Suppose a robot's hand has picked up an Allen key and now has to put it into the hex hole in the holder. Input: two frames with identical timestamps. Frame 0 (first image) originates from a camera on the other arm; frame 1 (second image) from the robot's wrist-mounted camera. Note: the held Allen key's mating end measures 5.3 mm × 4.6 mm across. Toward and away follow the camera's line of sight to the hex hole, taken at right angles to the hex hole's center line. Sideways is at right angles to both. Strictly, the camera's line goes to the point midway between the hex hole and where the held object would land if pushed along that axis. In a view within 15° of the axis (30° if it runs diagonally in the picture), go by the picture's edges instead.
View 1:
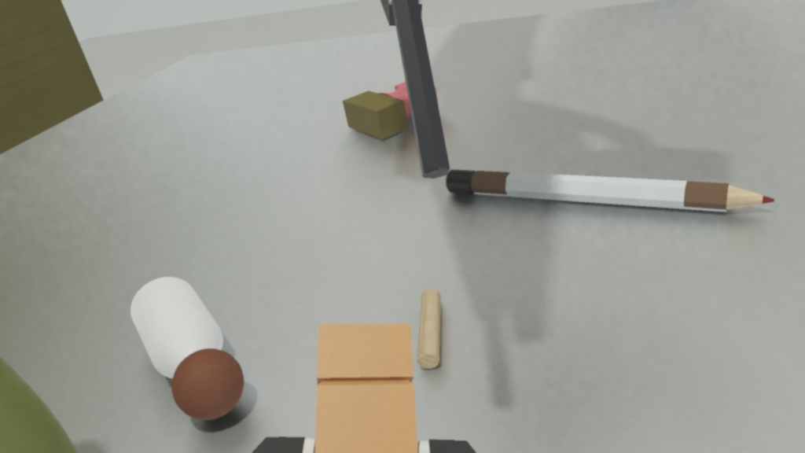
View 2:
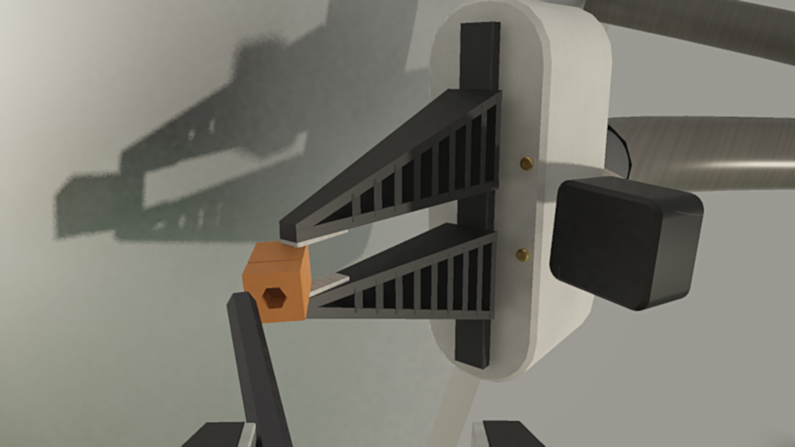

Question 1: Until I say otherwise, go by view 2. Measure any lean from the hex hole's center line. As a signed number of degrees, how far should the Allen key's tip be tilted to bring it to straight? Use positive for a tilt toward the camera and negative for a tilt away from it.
-1.6°

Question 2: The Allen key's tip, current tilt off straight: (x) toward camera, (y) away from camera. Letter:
x

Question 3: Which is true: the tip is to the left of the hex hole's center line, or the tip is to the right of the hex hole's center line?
left

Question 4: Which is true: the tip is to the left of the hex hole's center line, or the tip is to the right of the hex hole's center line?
left

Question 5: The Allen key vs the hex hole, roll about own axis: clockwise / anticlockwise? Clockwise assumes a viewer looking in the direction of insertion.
clockwise

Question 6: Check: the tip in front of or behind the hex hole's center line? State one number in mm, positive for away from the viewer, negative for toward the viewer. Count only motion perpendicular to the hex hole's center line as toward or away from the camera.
-12

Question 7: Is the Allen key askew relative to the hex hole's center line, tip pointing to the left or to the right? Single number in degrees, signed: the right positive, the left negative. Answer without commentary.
-16.9
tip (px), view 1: (436, 174)
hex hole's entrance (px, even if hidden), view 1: (362, 341)
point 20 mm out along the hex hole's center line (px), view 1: (361, 223)
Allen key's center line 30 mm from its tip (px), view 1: (408, 22)
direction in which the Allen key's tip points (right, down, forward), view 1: [0.16, 0.96, -0.25]
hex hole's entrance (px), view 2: (273, 298)
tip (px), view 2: (241, 302)
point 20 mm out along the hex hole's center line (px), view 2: (261, 338)
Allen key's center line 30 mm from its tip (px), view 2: (264, 411)
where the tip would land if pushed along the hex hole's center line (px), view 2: (264, 245)
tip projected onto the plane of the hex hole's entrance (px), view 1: (450, 342)

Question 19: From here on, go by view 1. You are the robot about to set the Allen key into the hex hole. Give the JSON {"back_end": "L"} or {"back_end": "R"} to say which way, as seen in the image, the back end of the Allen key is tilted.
{"back_end": "L"}
